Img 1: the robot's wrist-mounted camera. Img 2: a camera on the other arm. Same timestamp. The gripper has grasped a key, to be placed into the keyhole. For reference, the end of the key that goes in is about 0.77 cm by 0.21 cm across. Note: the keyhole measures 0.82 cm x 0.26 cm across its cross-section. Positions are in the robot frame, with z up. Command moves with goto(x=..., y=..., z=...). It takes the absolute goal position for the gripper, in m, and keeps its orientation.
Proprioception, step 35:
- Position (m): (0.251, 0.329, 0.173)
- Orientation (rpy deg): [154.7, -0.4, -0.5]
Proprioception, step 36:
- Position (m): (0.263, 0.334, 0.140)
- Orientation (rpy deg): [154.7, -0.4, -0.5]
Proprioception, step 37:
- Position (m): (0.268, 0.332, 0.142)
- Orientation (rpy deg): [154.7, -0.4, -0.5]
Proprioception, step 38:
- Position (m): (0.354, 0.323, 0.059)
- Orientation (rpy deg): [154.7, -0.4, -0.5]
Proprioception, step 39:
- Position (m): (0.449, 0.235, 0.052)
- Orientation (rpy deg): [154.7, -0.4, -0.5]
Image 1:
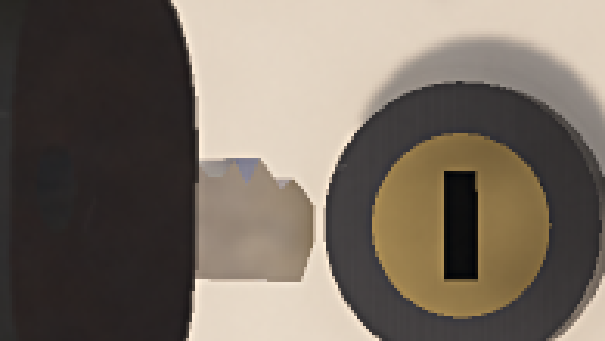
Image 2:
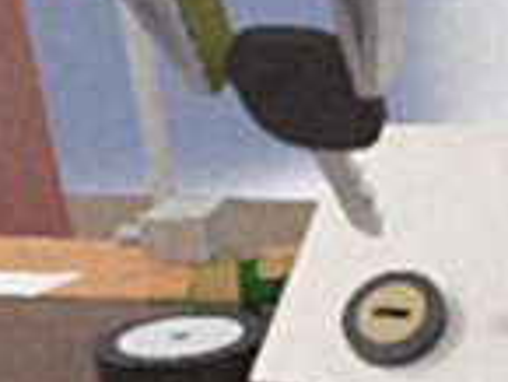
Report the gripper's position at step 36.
(0.263, 0.334, 0.140)

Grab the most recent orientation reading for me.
[154.7, -0.4, -0.5]

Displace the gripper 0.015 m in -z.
goto(x=0.449, y=0.235, z=0.037)
